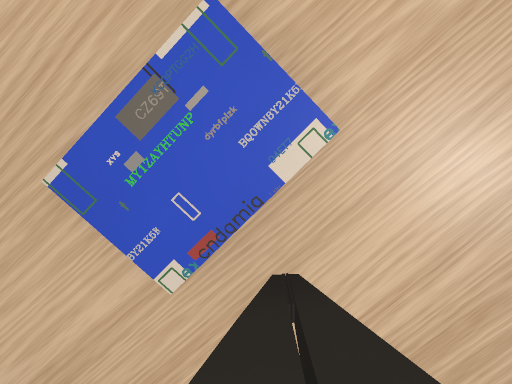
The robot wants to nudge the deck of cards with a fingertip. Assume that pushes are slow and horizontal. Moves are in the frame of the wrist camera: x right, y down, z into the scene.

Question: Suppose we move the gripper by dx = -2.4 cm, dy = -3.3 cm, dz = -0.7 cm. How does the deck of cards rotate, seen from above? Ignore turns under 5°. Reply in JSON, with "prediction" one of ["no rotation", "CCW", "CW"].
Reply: {"prediction": "no rotation"}

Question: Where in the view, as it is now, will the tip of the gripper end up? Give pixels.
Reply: [220, 194]
